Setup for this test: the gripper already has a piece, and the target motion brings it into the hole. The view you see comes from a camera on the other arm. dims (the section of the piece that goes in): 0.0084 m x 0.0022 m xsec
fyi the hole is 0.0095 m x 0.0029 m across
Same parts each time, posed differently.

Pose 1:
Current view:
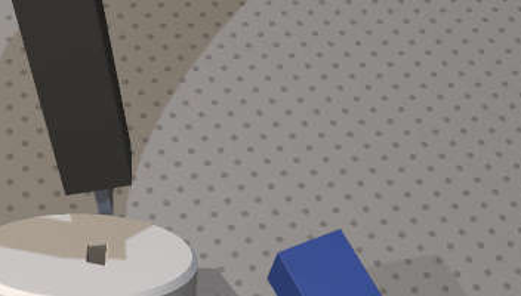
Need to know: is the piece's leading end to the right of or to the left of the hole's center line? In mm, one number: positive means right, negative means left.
1

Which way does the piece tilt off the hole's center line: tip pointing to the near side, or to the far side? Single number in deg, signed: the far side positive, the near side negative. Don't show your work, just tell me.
14.5

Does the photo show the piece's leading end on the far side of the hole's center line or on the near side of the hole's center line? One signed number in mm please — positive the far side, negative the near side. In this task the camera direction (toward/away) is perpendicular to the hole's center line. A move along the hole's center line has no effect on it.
0
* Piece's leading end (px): (106, 202)
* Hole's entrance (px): (96, 253)
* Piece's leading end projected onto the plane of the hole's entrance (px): (105, 254)

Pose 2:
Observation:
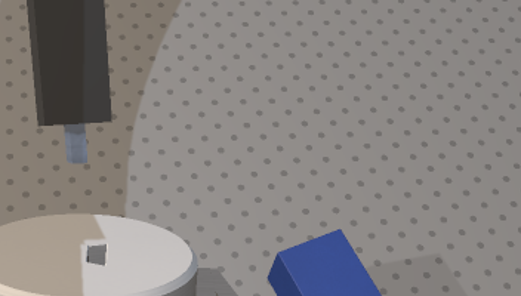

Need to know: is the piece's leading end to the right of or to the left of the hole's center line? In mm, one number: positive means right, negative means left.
-3

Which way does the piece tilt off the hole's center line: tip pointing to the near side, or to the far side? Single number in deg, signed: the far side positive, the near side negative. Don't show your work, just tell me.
-12.9

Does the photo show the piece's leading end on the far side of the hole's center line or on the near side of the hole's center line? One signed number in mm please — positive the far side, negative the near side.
2
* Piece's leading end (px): (76, 162)
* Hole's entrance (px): (96, 253)
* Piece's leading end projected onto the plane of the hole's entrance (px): (76, 249)

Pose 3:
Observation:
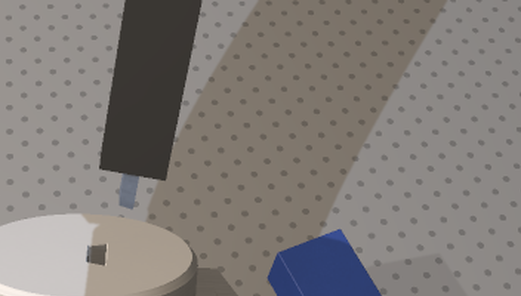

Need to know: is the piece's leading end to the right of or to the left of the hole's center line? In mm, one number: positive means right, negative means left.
4

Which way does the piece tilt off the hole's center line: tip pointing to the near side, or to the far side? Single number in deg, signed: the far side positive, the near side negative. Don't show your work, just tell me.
0.0

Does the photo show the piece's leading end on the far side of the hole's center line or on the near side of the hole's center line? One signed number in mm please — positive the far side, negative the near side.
0
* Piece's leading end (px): (125, 200)
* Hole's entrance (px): (96, 253)
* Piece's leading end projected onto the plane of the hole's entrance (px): (124, 254)

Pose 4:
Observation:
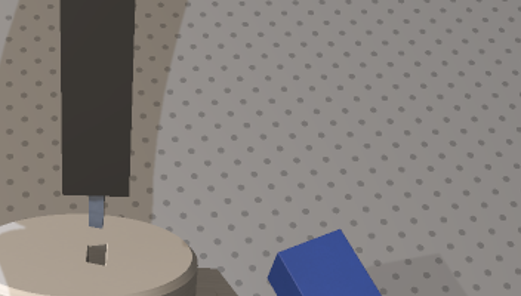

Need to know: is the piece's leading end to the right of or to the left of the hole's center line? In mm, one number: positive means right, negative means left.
0

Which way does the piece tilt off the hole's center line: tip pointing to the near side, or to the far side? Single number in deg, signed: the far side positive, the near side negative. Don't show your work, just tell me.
0.0

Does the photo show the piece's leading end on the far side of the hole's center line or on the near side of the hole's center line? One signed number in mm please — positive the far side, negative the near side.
0
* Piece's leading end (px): (96, 219)
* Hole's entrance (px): (96, 253)
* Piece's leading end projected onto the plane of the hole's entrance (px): (96, 254)

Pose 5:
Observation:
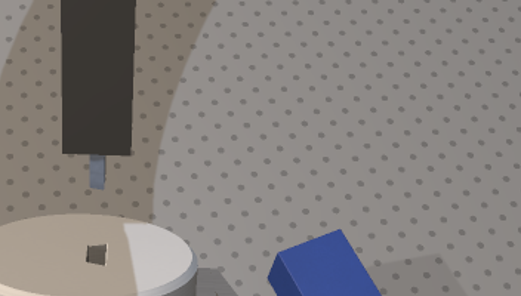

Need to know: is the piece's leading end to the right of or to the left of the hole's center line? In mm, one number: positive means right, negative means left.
0

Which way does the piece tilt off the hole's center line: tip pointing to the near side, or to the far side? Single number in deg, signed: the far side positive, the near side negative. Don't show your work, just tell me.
0.0

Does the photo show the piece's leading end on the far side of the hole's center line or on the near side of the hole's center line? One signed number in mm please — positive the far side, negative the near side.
0
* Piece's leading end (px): (97, 181)
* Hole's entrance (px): (96, 253)
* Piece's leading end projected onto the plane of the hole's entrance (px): (96, 253)
